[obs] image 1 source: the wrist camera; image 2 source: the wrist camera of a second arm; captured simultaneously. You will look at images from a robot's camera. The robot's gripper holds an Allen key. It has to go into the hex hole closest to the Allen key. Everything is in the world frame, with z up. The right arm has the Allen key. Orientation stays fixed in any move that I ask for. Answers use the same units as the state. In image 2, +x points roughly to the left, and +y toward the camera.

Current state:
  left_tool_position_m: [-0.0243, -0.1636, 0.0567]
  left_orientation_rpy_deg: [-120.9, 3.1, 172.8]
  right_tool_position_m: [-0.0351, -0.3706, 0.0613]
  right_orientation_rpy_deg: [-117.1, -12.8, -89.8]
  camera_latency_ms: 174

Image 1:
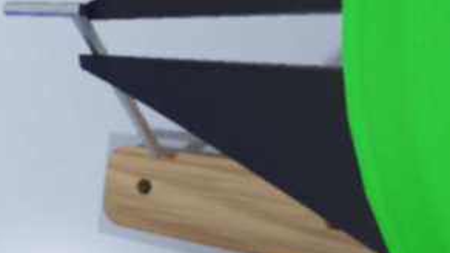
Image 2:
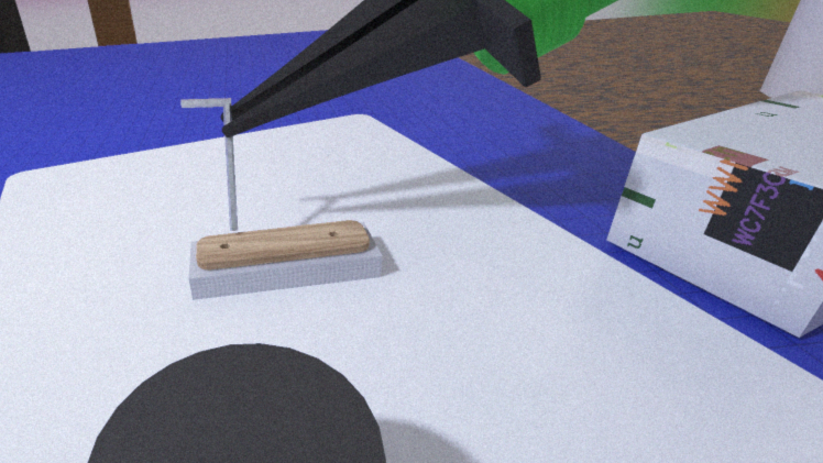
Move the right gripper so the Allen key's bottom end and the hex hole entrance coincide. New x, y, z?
[-0.0304, -0.3613, 0.0593]
